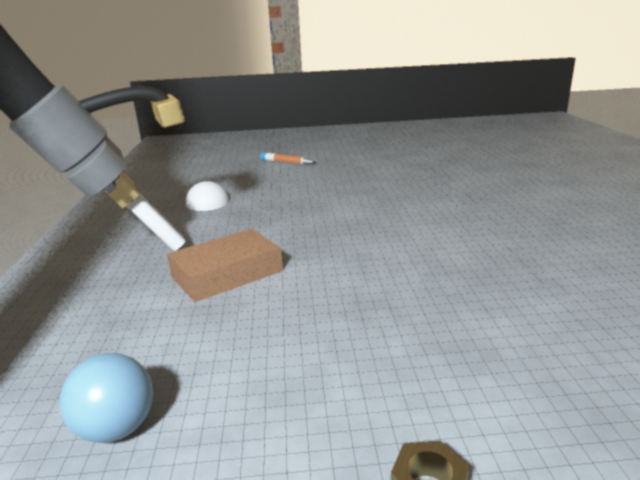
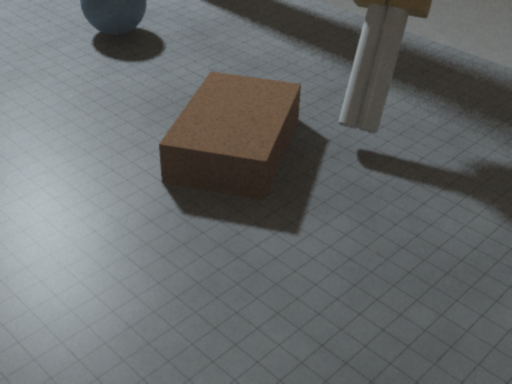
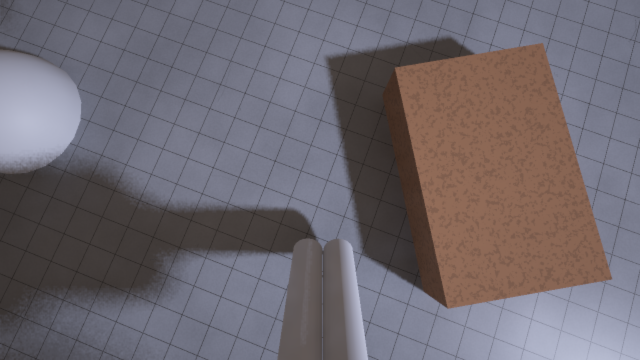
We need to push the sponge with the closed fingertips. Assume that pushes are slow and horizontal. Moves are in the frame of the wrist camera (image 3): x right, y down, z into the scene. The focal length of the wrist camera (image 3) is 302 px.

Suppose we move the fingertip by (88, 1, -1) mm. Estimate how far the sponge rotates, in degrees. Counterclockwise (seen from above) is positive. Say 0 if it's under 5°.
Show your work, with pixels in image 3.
The push goes from (322, 253) to (522, 256).
In image 3, it goes mostly right.
The center of mass is at (480, 173).
The push's line passes below the center of mass.
Pushing right, below the center of mass, turns it counterclockwise.
Answer: 41

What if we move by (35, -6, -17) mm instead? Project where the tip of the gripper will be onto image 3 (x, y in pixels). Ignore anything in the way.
(413, 247)

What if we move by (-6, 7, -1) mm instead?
(310, 269)

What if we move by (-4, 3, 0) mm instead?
(313, 259)
